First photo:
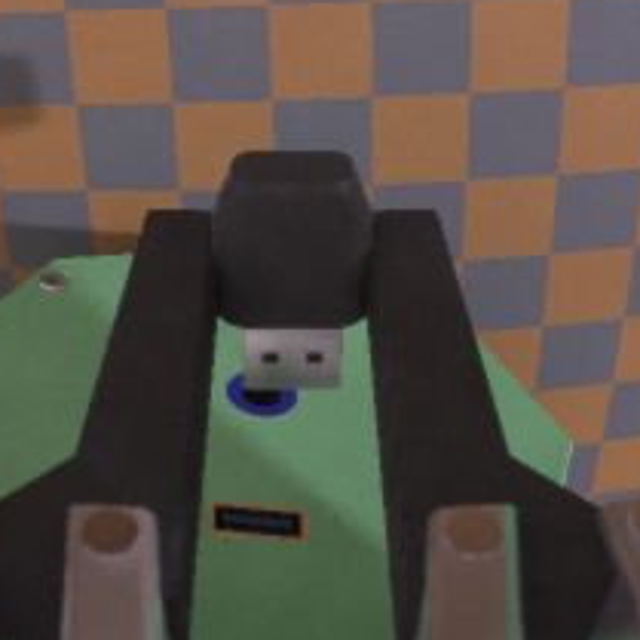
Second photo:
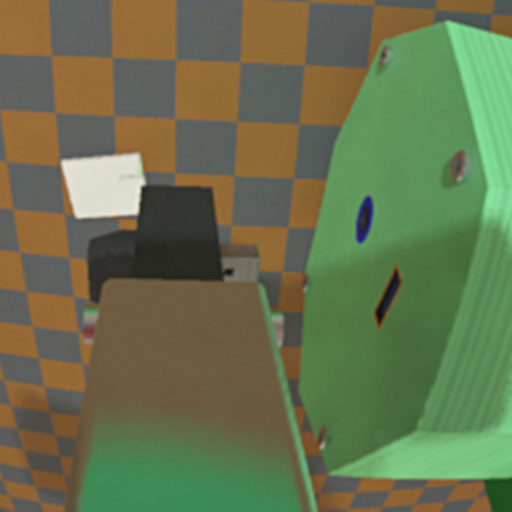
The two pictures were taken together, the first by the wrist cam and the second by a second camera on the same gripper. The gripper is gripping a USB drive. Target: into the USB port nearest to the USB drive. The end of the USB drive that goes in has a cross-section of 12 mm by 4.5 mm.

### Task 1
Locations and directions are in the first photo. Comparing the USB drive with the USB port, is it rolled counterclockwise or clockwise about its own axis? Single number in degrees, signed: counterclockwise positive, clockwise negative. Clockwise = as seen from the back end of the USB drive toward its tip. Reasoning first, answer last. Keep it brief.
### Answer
Across its tip, its midline runs from (244, 377) to (340, 377)
Matched to the USB port, that would run from (244, 377) to (340, 377)
So it's rolled about 0°
So: 0

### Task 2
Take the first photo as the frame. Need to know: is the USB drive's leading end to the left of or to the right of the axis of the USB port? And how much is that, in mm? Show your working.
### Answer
Tip at (292, 377), USB port at (258, 521)
Gap along the axis ≈ 28.0 mm
Pushed straight in, it lands at (263, 524)
Its miss has a component of 5.8 px right
Scale that way ≈ 7.12 px/mm
Offset = 5.8 / 7.12 = 0.8 mm
So: right, 0.8 mm

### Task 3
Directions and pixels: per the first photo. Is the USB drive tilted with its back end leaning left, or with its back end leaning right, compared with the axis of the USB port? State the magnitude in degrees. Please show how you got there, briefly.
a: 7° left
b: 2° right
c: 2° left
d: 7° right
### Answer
Tip at (292, 377)
30 mm back along its center line: (292, 180)
If it were straight, that would be at (330, 168)
The difference has a component of 35.4 px left
At about 9.13 px/mm, that's 35.4 / 9.13 = 3.9 mm
Its back end leans asin(3.9 / 30) = 7° that way, so its tip points right
So: a

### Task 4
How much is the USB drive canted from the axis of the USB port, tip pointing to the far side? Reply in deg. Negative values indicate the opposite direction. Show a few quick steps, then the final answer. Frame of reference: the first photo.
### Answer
Tip at (292, 377)
30 mm back along its center line: (292, 180)
If it were straight, that would be at (330, 168)
The difference has a component of 14.8 px to the near side
At about 4.15 px/mm, that's 14.8 / 4.15 = 3.6 mm
Its back end leans asin(3.6 / 30) = 7° that way, so its tip points to the far side
So: 7
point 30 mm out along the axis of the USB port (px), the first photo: (288, 363)
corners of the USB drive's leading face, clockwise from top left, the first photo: (244, 364), (339, 364), (341, 389), (243, 389)
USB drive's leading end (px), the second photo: (256, 275)
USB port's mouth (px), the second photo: (387, 298)
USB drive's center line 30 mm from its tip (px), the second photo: (99, 271)
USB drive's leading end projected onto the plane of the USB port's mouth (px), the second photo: (389, 296)
